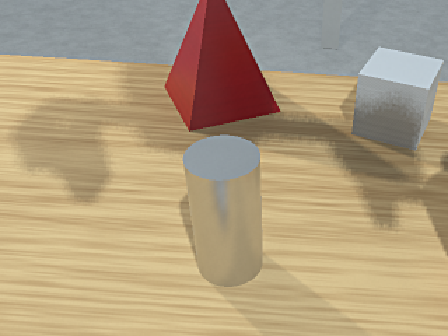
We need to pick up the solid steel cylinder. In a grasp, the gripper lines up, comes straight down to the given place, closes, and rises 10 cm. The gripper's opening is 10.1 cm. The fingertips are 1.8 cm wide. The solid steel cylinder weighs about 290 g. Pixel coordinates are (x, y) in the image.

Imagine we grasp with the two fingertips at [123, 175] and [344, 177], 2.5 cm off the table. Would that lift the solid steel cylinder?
No
